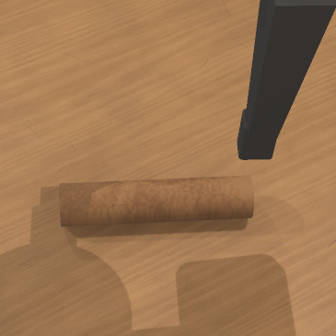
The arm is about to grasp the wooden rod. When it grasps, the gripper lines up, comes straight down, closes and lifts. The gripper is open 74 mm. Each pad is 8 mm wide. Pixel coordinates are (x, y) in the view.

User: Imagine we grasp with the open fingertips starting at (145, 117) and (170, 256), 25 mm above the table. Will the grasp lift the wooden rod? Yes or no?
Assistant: No
